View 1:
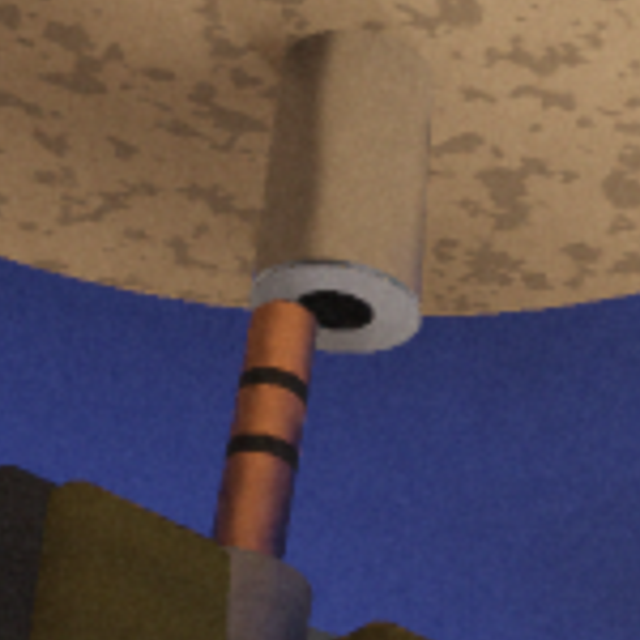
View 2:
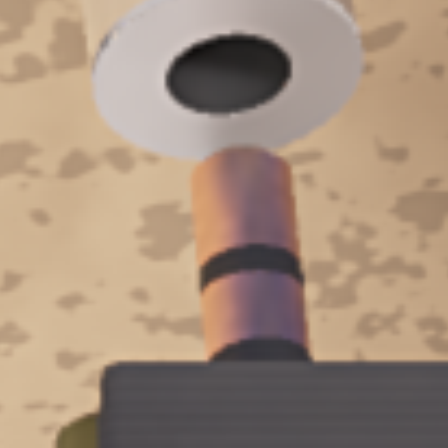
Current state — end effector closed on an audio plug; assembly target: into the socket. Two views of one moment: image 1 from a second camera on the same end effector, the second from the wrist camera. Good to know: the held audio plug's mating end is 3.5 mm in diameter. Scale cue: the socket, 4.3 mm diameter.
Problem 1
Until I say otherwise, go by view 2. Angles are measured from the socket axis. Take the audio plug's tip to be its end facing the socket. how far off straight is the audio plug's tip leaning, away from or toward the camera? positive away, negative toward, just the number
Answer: -4.8°

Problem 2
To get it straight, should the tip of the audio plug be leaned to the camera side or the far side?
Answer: Lean it 4.8° to the far side.
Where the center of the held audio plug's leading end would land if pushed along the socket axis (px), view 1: x=289, y=286
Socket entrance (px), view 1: x=334, y=309

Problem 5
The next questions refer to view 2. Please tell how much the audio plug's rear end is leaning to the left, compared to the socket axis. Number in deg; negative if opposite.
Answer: 3.0

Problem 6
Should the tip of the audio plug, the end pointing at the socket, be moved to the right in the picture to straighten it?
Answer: No
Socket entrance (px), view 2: x=228, y=74
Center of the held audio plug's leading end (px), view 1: x=286, y=312
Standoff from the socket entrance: 1 mm

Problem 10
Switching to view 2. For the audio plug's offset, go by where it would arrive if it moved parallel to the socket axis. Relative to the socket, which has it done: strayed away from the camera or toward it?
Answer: away

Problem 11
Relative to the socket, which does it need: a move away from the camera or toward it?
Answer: toward
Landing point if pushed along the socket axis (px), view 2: x=234, y=130
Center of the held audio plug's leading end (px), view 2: x=239, y=164
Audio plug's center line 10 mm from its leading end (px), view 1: x=255, y=498
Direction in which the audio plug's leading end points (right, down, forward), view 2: [-0.09, -0.91, 0.40]
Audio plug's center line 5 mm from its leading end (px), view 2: x=252, y=292

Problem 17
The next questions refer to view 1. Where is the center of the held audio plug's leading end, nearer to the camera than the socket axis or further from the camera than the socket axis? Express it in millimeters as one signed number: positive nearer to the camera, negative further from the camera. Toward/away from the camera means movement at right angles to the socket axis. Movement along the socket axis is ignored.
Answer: 2

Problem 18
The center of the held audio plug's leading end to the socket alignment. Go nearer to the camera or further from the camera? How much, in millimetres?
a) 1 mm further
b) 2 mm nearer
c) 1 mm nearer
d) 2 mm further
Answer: d
